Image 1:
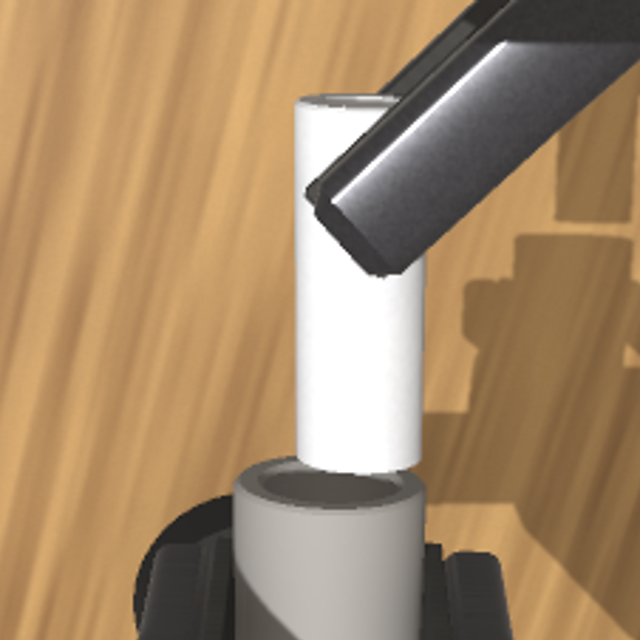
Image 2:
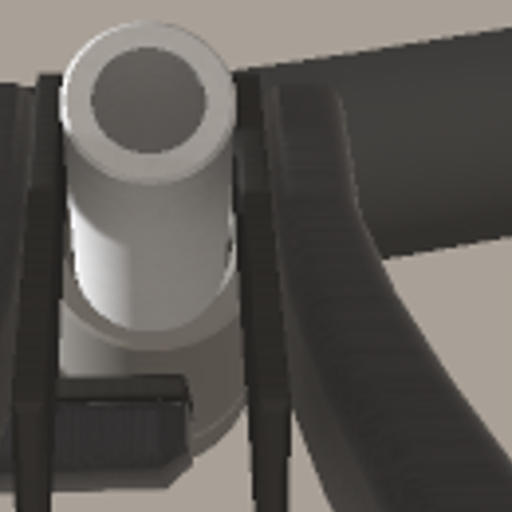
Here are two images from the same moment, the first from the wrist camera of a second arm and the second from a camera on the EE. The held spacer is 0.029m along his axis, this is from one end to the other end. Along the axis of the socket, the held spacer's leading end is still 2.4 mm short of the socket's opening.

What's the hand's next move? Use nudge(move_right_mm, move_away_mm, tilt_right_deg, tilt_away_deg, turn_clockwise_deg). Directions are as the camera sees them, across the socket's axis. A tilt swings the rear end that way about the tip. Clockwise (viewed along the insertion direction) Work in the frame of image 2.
nudge(0.1, 2.4, 0, -1, 0)
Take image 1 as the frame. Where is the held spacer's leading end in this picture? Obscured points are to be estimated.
[359, 455]
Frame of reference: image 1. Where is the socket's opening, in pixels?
[330, 480]
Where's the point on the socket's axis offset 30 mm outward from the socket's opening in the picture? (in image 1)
[337, 116]
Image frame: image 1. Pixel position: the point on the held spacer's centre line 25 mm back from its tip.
[361, 151]
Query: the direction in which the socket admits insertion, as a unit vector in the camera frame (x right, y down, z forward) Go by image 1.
[-0.05, 0.90, 0.43]
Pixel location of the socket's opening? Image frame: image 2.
[152, 239]
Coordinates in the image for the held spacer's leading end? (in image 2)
[150, 260]
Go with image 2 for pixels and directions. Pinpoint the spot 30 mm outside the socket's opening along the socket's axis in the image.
[150, 78]
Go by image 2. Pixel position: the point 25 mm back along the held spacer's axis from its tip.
[149, 124]
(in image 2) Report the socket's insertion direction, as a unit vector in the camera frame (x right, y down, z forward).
[-0.10, 0.26, 0.96]
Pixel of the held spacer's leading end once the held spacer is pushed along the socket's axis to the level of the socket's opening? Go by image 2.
[150, 270]
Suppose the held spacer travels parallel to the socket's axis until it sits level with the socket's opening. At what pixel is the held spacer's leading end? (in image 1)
[358, 482]
